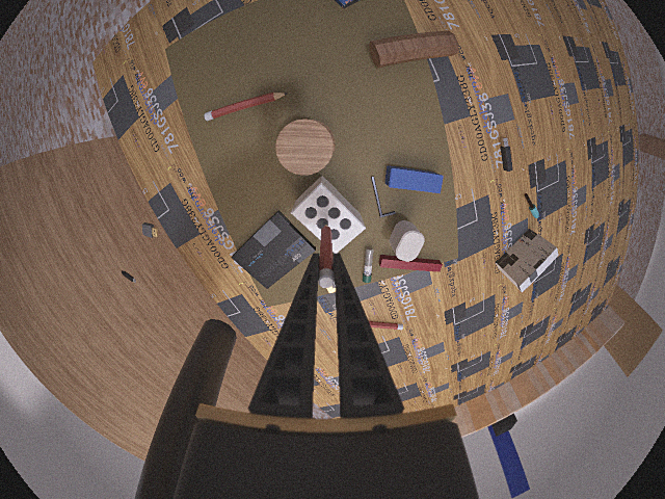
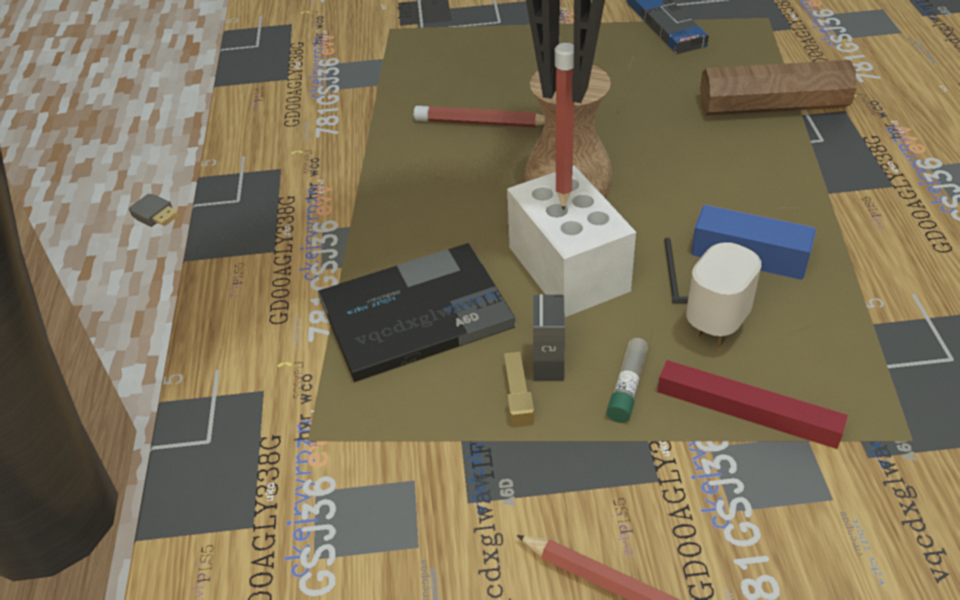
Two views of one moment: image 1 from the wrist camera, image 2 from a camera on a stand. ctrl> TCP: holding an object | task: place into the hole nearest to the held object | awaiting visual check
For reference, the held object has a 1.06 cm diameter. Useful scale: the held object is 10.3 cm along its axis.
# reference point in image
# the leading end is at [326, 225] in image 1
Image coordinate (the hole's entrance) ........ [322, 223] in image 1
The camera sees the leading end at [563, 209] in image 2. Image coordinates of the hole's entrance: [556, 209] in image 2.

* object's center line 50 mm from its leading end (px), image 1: [326, 246]
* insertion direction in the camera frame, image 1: [0.00, -0.44, 0.90]
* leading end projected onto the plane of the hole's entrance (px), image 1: [326, 224]
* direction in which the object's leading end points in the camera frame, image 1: [0.00, -0.44, 0.90]
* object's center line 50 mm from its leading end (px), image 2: [564, 136]
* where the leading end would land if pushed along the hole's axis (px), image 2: [563, 211]
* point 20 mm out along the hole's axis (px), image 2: [557, 182]
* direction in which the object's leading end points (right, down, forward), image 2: [0.05, 0.70, 0.71]
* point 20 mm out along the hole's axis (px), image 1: [322, 231]
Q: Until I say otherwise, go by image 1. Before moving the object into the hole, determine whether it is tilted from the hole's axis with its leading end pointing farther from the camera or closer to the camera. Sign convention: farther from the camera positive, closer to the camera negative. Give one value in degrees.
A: 0.0
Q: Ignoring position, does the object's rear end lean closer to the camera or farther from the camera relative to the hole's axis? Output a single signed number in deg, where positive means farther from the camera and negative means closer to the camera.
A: 0.0
